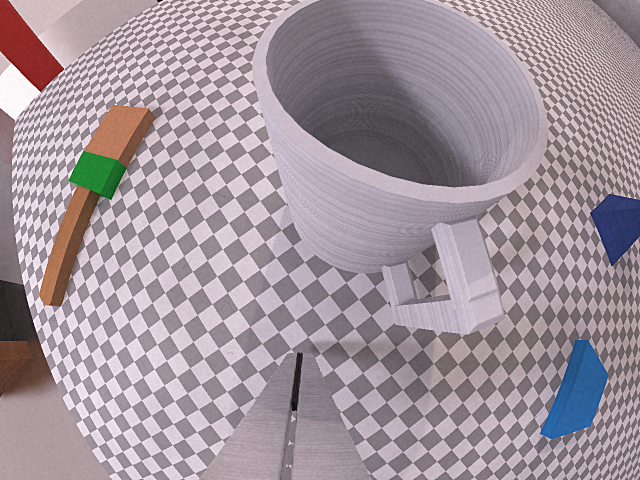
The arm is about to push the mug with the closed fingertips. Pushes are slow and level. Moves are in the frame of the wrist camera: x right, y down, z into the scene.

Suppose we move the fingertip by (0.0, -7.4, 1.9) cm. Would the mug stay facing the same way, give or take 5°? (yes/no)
no
